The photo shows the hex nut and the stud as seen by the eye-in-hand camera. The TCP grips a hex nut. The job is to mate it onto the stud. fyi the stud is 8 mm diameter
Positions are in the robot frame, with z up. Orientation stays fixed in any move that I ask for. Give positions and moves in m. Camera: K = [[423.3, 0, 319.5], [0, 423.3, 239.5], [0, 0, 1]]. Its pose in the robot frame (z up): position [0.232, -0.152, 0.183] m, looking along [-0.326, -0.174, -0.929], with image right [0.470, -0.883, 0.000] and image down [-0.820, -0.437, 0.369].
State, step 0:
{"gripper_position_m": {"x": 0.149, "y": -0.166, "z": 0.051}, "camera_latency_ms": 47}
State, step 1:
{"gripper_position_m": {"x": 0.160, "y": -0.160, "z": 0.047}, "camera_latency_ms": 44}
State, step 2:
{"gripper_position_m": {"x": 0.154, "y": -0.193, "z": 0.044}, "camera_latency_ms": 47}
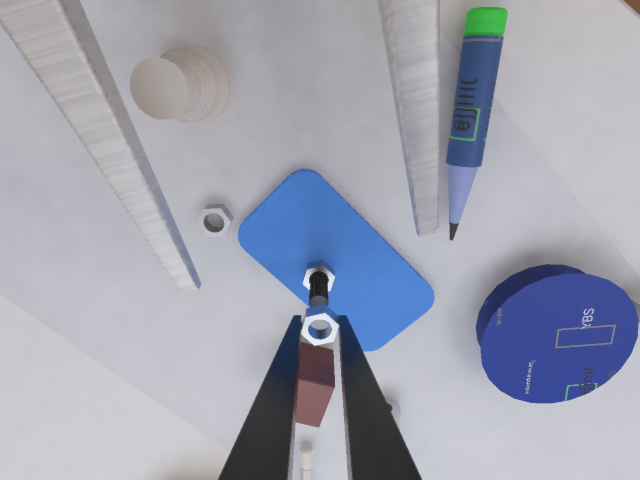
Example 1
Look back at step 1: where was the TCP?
{"x": 0.160, "y": -0.160, "z": 0.047}
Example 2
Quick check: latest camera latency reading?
47 ms
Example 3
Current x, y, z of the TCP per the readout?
{"x": 0.154, "y": -0.193, "z": 0.044}
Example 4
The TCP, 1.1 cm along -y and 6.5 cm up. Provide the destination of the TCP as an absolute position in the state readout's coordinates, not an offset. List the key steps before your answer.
Now at {"x": 0.154, "y": -0.193, "z": 0.044}
Move by {"x": 0.000, "y": -0.011, "z": 0.065}
x: 0.154 + 0.000 = 0.154
y: -0.193 - 0.011 = -0.204
z: 0.044 + 0.065 = 0.109
Answer: {"x": 0.154, "y": -0.204, "z": 0.109}
